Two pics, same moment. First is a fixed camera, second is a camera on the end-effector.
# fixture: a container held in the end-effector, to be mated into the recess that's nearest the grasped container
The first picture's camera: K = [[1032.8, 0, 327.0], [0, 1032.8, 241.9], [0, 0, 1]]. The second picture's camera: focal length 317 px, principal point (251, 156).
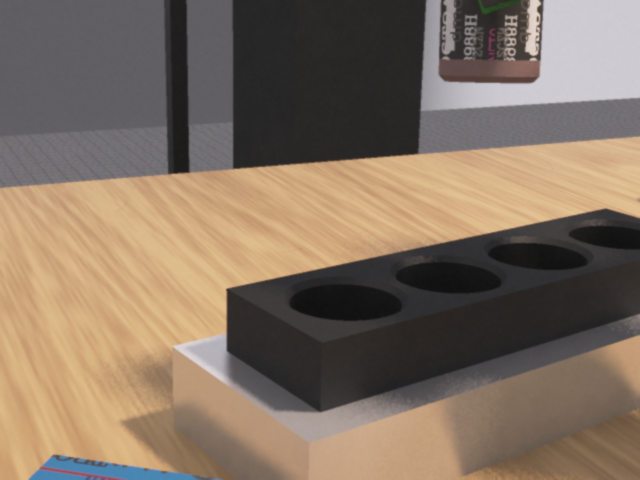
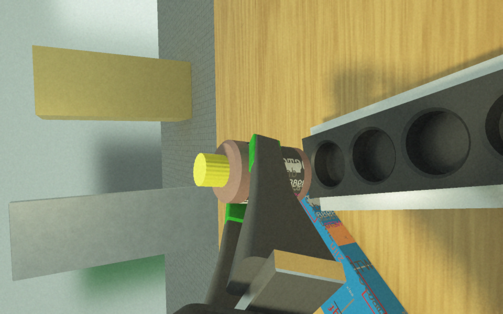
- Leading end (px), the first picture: (488, 82)
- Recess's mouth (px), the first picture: (448, 273)
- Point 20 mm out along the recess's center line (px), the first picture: (452, 216)
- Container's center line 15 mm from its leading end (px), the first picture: (490, 33)
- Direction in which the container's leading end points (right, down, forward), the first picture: [-0.02, 0.98, 0.18]
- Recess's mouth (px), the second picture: (370, 155)
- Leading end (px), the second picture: (295, 175)
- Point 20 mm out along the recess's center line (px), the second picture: (348, 157)
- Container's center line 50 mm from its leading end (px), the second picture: (214, 170)
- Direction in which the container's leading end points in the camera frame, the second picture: [0.85, 0.08, 0.52]
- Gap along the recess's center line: 66.2 mm
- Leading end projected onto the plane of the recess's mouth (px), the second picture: (376, 169)
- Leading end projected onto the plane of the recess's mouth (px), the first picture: (474, 279)
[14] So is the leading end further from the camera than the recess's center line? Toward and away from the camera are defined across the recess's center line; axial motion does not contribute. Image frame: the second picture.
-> No
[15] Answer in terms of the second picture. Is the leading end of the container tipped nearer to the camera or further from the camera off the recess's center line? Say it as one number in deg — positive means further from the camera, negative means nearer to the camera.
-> 3
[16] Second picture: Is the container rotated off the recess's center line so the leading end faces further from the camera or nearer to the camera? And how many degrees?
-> Further, 3°
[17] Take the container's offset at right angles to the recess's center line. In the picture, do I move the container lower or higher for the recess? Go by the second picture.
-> Move it higher in the picture.
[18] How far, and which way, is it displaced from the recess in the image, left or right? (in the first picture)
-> 8.8 mm right
